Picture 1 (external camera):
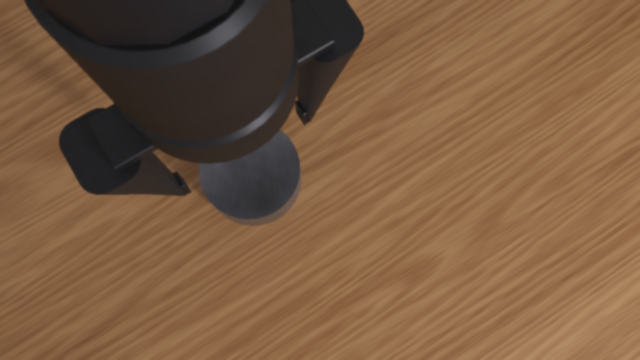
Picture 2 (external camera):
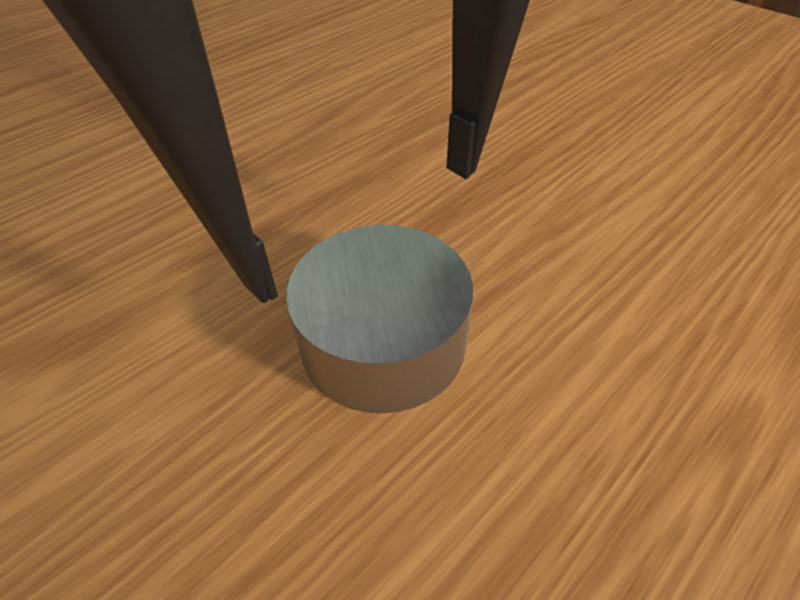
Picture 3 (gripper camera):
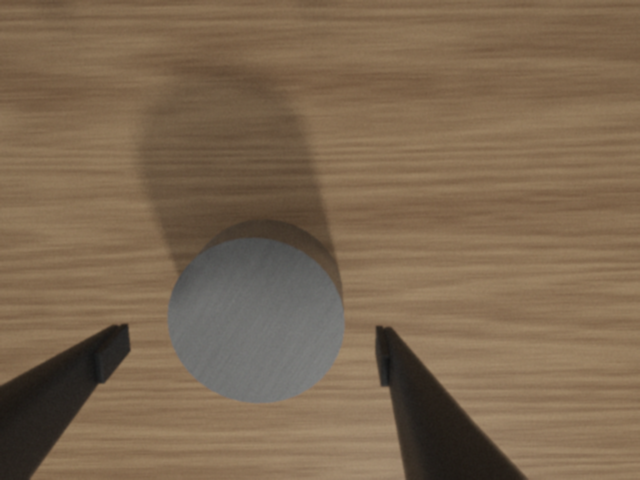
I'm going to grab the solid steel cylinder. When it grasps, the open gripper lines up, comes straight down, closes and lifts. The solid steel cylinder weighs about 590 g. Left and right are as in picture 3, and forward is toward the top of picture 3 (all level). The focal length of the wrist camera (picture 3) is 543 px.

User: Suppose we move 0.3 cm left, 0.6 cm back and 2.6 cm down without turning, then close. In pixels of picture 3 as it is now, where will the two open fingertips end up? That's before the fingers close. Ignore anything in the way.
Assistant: (151, 322) and (361, 323)

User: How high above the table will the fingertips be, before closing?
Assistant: 2.3 cm

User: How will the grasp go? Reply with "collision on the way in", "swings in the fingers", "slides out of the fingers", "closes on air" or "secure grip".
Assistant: secure grip

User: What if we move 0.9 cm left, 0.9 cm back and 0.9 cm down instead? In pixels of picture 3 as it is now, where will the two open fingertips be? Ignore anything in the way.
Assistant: (114, 352) and (342, 354)

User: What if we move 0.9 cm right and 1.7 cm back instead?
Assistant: (166, 390) and (405, 393)
